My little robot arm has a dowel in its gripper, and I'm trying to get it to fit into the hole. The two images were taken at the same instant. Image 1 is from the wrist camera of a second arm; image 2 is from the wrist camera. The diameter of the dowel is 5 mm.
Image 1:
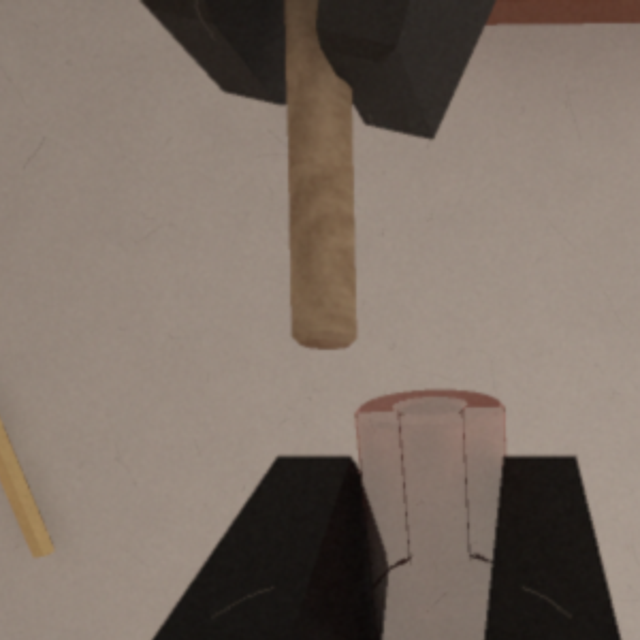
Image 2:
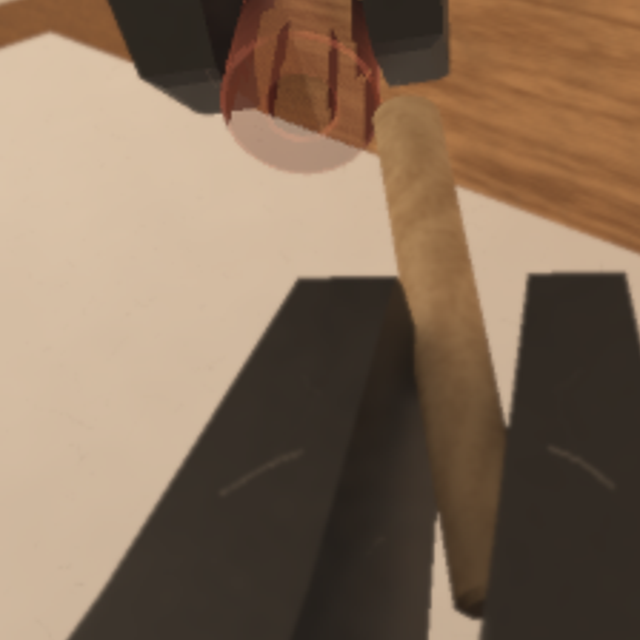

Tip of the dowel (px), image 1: [324, 344]
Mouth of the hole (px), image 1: [430, 405]
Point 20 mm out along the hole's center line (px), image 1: [414, 140]
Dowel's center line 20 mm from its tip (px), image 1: [319, 96]
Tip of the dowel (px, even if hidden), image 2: [405, 113]
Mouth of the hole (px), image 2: [301, 107]
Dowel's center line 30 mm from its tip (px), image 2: [471, 458]
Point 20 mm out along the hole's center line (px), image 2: [289, 229]
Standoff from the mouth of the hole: 5.0 mm
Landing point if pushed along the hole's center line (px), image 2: [403, 88]
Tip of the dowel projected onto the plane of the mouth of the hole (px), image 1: [331, 406]
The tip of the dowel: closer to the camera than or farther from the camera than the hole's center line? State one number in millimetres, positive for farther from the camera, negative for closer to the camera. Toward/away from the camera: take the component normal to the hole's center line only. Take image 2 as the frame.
-2.0
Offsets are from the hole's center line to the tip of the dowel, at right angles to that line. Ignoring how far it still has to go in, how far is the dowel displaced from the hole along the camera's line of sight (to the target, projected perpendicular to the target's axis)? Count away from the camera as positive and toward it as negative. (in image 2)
-2.0 mm
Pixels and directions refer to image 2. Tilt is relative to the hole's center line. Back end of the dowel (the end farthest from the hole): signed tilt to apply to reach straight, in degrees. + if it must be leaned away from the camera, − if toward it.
-21°
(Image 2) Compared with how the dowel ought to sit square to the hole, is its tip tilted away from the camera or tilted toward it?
Toward it
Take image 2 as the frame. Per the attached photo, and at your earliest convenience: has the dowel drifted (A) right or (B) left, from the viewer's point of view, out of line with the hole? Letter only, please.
A
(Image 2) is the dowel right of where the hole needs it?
yes
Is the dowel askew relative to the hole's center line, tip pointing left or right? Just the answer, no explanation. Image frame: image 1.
Left
